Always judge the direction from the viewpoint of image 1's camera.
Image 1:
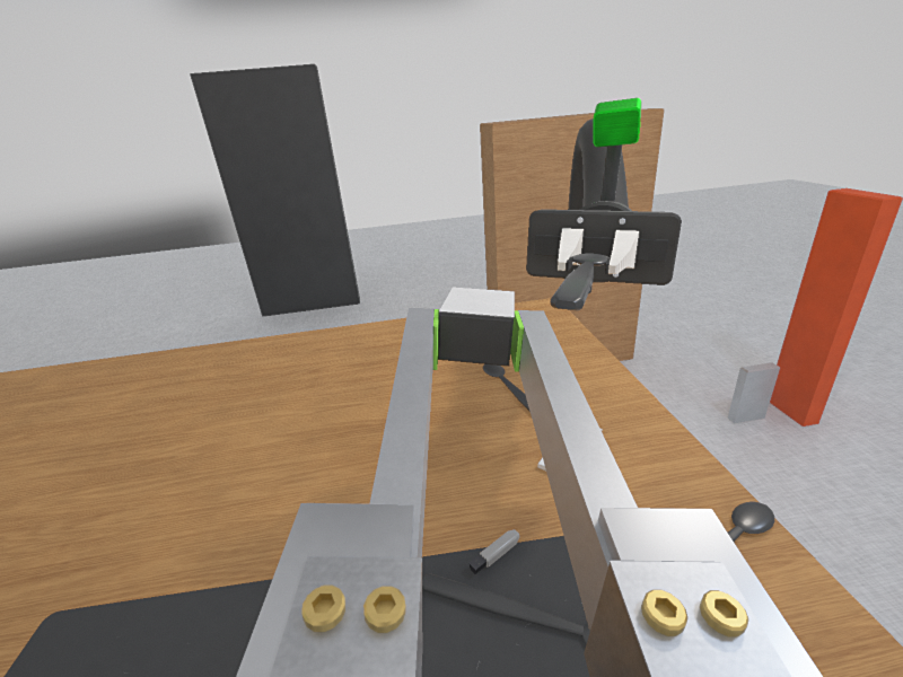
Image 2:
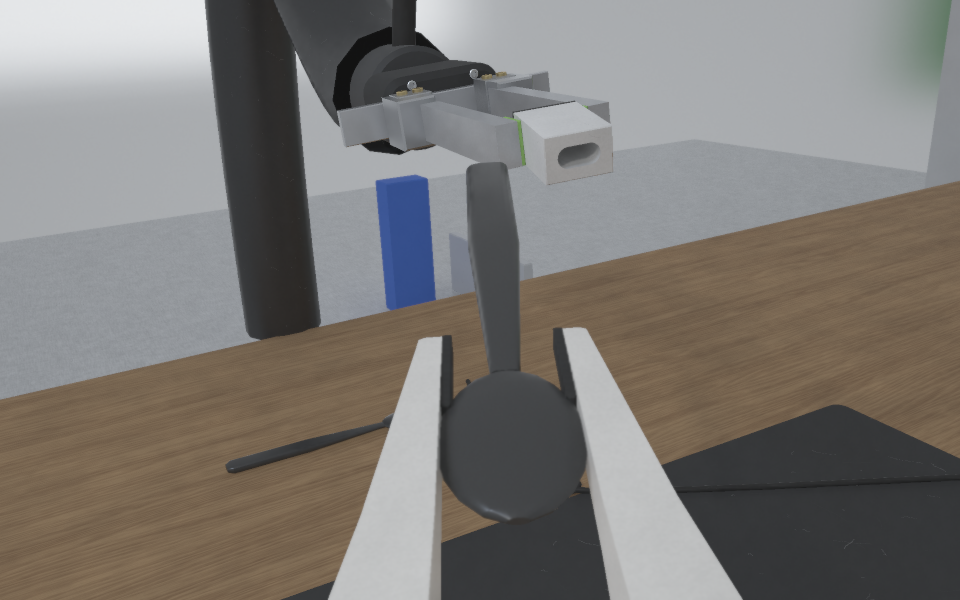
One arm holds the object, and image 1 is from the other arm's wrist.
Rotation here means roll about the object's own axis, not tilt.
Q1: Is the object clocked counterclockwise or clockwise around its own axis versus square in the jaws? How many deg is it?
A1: Clockwise, 0.8°
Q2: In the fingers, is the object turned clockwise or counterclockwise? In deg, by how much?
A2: Clockwise, 0.8°
